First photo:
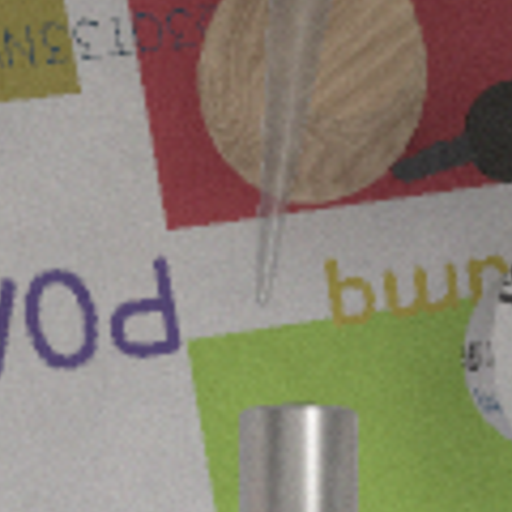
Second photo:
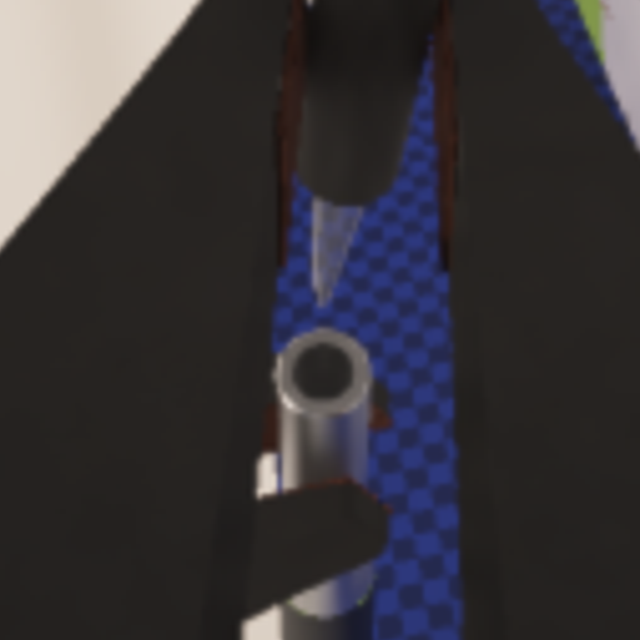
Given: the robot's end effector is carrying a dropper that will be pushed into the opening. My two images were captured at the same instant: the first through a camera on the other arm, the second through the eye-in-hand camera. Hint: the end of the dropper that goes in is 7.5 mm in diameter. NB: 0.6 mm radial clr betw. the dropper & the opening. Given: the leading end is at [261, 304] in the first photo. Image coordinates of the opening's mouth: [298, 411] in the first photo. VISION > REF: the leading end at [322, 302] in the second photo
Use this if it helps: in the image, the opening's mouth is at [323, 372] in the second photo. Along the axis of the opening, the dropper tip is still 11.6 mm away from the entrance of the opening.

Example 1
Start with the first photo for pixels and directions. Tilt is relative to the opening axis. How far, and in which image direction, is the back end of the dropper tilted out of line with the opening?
7° to the right
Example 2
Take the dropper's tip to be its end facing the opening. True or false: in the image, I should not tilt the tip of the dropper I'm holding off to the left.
True
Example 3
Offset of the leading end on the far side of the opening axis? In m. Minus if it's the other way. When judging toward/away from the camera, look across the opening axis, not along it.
0.000
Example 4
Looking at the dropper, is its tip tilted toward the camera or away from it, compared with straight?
toward
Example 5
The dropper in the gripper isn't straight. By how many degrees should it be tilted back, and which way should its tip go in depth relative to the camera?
5°, tip away from the camera
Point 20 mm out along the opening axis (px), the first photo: [298, 226]
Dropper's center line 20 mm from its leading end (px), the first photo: [284, 124]
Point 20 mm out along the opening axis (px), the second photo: [322, 295]
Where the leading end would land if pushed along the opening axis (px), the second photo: [322, 345]
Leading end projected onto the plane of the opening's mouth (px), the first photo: [261, 411]
